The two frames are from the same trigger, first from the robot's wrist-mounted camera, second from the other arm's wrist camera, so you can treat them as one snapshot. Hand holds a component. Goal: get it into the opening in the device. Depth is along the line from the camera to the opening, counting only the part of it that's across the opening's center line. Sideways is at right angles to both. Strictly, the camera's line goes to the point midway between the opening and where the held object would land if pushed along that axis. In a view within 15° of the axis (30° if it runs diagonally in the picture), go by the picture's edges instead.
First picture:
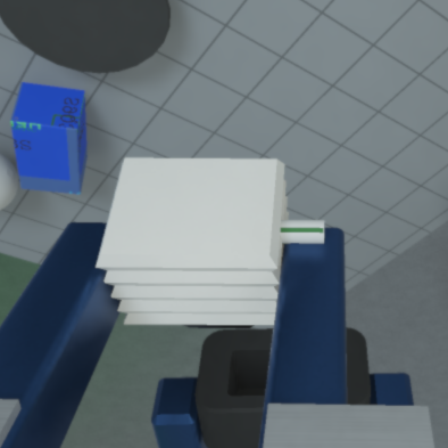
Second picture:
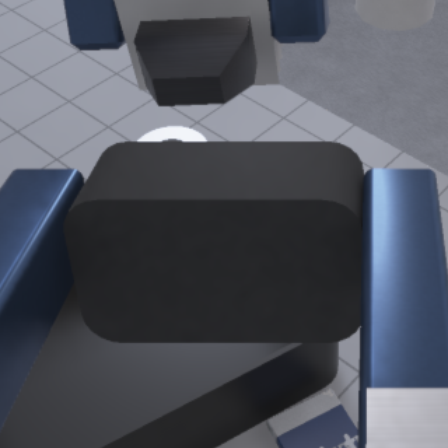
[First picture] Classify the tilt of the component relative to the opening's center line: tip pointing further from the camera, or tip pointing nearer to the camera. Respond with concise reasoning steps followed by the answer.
If it were straight, the component would be seen about 44° from end-on
It's seen about 31° from end-on
Its rear end leans 44 - 31 = 13° nearer to the camera, so its tip points further from the camera
So: Further
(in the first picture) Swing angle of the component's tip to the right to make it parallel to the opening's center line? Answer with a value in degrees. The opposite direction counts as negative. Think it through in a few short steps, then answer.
Tip at x=221, y=314
30 mm back along its center line: x=202, y=237
If it were straight, that would be at x=208, y=213
The difference has a component of 7.3 px to the left
At about 5.06 px/mm, that's 7.3 / 5.06 = 1.4 mm
Its rear end leans asin(1.4 / 30) = 3° that way, so its tip points to the right
So: -3
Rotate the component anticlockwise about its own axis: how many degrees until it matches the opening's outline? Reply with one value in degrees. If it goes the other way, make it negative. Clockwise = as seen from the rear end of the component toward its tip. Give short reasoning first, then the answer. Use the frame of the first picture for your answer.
Across its tip, its midline runs from x=192, y=314 to x=251, y=314
Matched to the opening, that would run from x=191, y=315 to x=251, y=313
So it's rolled about 2° clockwise
So: +2
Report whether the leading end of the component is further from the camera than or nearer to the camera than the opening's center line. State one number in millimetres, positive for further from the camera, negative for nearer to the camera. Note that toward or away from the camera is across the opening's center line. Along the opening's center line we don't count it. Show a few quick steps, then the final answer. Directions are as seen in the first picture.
The first picture: tip at x=221, y=314, opening at x=278, y=371
The second picture: tip at x=188, y=91, opening at x=227, y=199
Let g be the gap along the axis, d the offset away from the first picture's camera, and s the offset to the right in the first picture
s ≈ -12.7 mm
In the first picture it looks 14.0 mm out along the axis: 0.62 g + 0.78 d + 0.04 s = 14.0
In the second picture it looks 19.3 mm out along the axis: 0.56 g - 0.82 d + 0.15 s = 19.3
Solving: g = 30.1 mm, d = -5.3 mm
So: -5.3
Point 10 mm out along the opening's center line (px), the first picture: x=277, y=347
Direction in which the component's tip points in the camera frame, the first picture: [-0.01, 0.60, 0.80]
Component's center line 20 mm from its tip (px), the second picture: x=201, y=36
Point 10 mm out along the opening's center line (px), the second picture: x=235, y=170
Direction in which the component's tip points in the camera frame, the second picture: [0.02, 0.66, -0.75]
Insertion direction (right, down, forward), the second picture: [0.00, 0.48, -0.88]
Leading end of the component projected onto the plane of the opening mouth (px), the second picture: x=155, y=165
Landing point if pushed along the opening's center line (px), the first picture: x=232, y=393
